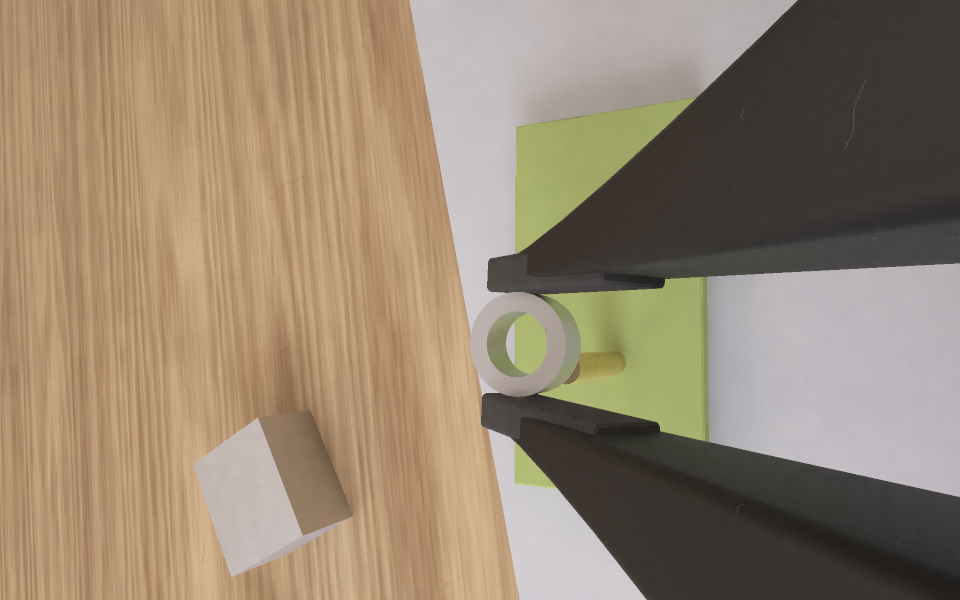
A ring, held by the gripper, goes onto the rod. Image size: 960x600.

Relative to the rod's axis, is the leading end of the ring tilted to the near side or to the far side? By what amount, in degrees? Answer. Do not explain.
0°

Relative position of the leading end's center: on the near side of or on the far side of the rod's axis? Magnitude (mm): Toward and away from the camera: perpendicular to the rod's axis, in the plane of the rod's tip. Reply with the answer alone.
Far side, 5.0 mm

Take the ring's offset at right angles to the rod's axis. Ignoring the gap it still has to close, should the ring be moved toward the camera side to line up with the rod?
Yes

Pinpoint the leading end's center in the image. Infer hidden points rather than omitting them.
(534, 343)

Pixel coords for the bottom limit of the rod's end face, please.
(566, 384)

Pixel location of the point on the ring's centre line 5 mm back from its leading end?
(524, 343)

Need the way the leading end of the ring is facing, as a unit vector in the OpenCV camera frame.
[0.46, 0.05, 0.89]

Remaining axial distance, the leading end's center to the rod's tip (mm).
4.2 mm

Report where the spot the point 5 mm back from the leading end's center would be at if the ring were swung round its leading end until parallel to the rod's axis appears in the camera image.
(524, 343)

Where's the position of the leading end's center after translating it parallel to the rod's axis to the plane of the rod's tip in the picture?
(541, 343)
